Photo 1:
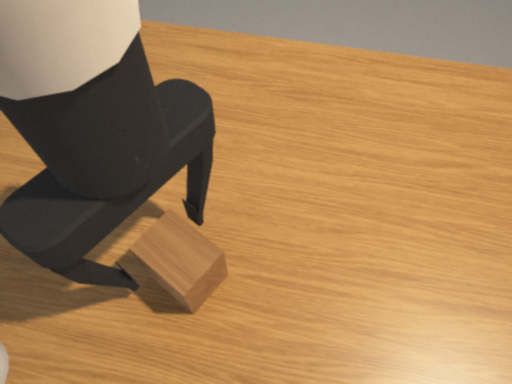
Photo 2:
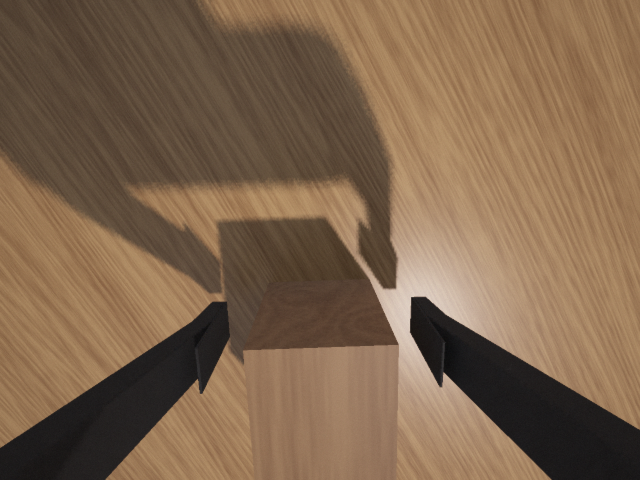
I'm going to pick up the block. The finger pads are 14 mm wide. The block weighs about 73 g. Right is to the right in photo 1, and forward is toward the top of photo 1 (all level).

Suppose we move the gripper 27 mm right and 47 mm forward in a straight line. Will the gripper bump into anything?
Yes.
